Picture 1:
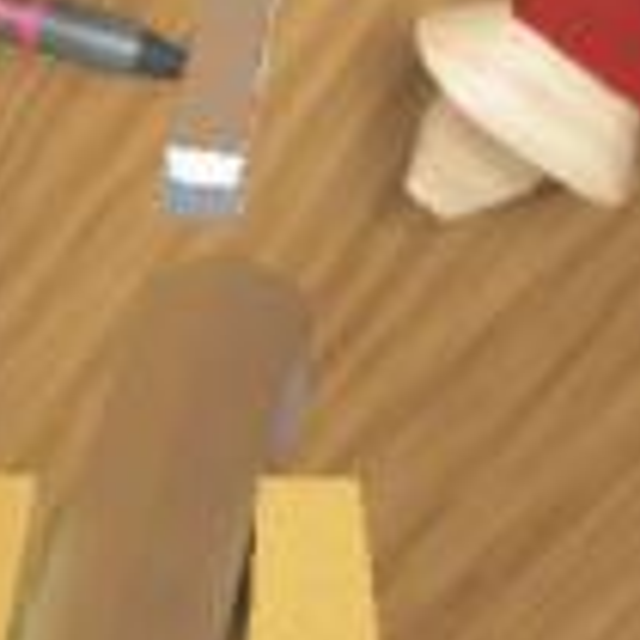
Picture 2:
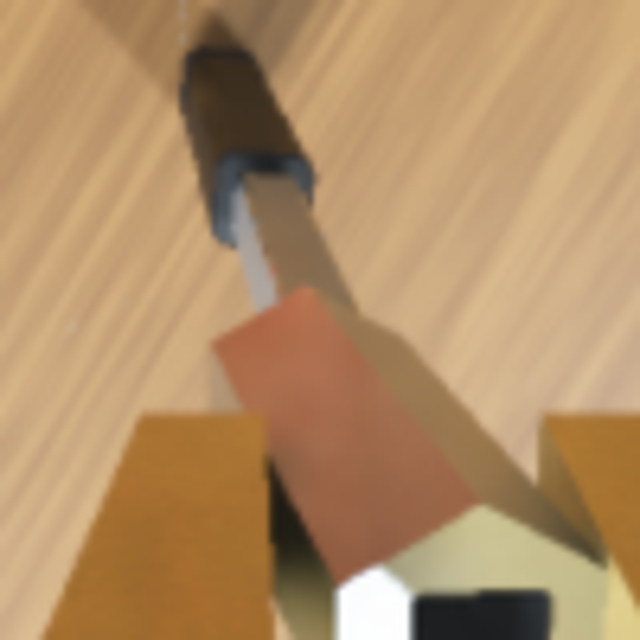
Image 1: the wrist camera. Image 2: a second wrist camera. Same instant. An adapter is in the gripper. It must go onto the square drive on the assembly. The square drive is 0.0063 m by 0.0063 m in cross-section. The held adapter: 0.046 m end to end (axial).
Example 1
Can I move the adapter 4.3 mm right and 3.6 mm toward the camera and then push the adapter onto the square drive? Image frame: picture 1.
No. That move goes the wrong way. Tilt the adapter's back end 4 deg right, pivoting on its leading end. Turn it 6 deg clockwise, as seen from its back end. Shift the adapter 4.3 mm left and 3.6 mm toward the camera. Then slide it straight on.
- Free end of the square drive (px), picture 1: [199, 197]
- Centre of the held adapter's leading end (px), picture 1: [231, 319]
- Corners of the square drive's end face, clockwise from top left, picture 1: [169, 167], [233, 175], [228, 226], [166, 218]
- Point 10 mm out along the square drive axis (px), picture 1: [184, 271]
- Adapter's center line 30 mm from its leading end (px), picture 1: [149, 595]
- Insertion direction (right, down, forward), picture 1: [0.07, -0.62, 0.78]
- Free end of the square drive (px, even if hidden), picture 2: [342, 411]
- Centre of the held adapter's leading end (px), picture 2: [305, 393]
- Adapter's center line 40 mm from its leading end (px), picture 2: [446, 611]
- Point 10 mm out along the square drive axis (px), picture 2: [358, 454]
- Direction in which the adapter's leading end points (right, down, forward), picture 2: [-0.14, -0.17, 0.98]
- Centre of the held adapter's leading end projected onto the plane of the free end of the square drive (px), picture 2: [292, 353]
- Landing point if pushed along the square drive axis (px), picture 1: [244, 242]
